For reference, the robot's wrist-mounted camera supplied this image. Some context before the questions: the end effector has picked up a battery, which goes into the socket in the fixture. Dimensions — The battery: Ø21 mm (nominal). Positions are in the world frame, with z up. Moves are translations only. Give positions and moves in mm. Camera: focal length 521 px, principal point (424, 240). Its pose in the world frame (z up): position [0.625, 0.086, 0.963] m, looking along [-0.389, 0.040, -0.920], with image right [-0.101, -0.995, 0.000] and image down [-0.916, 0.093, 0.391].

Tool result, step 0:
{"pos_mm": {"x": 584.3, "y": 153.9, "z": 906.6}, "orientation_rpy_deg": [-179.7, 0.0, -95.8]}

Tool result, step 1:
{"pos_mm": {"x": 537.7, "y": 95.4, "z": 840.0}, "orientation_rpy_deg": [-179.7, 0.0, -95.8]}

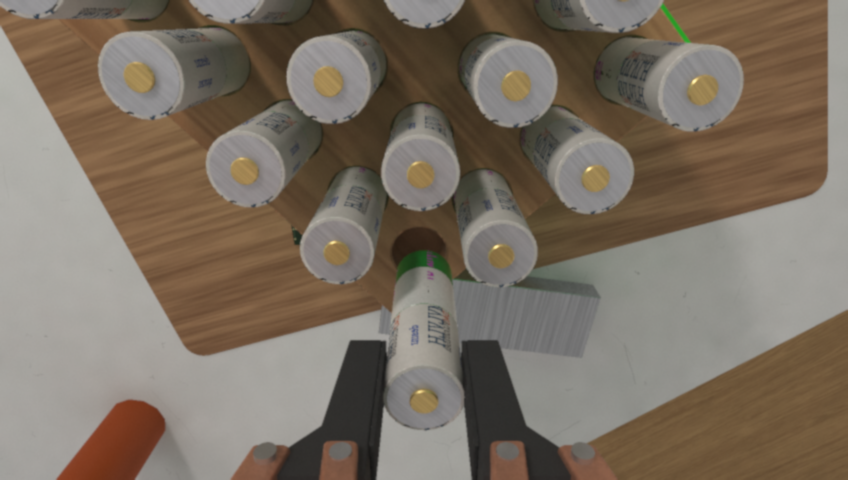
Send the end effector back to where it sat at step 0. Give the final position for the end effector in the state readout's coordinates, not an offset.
{"x": 584.3, "y": 153.9, "z": 906.6}
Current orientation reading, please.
[-179.7, 0.0, -95.8]
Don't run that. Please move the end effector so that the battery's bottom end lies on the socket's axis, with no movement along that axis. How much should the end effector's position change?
{"x": 5.0, "y": 1.4, "z": 0.0}
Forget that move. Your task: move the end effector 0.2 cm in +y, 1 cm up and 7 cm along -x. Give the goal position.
{"x": 467.7, "y": 97.4, "z": 850.0}
